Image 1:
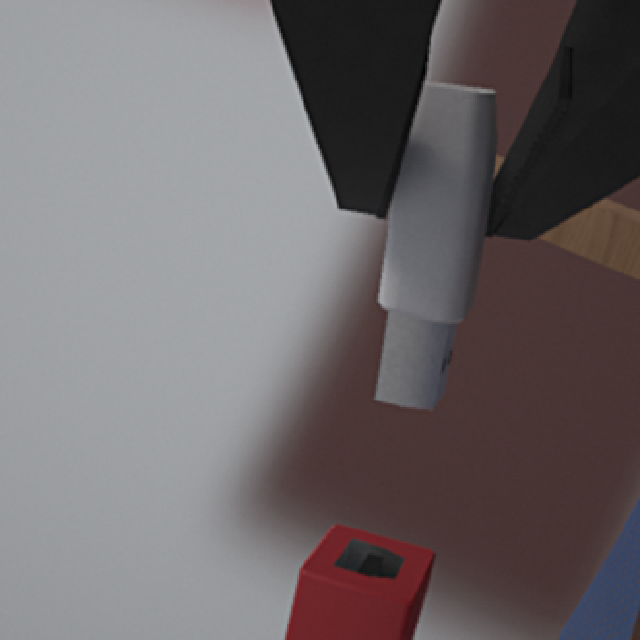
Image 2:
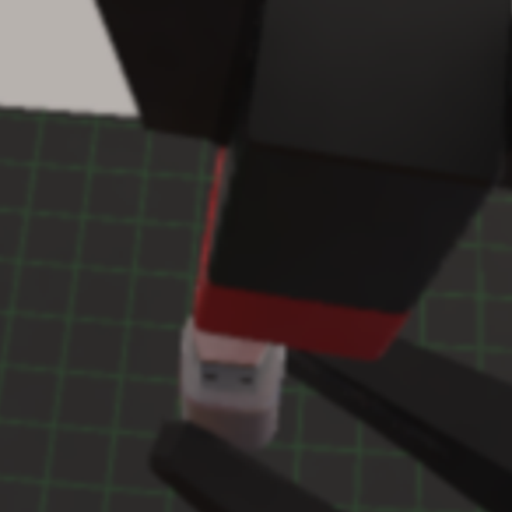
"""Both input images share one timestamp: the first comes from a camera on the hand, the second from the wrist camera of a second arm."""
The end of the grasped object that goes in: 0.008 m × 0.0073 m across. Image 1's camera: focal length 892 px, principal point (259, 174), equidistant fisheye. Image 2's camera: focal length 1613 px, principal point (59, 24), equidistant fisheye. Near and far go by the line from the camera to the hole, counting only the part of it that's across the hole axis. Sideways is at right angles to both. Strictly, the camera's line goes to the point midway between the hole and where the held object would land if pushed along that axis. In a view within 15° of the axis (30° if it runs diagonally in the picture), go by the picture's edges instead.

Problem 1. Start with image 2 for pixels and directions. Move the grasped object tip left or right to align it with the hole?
right
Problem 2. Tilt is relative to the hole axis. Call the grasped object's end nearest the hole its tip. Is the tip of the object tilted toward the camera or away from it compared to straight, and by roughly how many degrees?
Toward the camera, 2°
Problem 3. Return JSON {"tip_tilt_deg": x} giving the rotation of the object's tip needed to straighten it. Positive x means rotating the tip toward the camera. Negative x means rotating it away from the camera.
{"tip_tilt_deg": -2}
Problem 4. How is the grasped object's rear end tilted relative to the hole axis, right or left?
right
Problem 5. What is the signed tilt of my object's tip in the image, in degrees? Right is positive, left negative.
-5°
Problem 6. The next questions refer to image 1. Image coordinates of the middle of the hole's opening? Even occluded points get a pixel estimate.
(371, 560)
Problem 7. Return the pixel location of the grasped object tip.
(411, 396)
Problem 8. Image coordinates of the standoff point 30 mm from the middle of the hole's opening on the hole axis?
(418, 345)
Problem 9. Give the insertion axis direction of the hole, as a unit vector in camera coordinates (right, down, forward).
[-0.15, 0.98, 0.10]
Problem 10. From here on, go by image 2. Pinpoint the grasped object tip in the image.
(232, 327)
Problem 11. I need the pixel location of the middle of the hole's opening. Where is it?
(298, 260)
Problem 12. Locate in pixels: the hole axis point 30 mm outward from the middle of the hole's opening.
(258, 354)
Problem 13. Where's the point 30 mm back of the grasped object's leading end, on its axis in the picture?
(231, 397)
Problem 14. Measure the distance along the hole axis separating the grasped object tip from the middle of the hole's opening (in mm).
22 mm
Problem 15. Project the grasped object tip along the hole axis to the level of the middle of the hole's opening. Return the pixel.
(258, 253)
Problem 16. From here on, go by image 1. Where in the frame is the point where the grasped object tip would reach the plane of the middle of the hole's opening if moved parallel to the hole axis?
(377, 549)
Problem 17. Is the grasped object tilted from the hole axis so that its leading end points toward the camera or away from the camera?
away
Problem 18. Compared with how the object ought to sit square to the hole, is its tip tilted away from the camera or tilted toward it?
Away from the camera
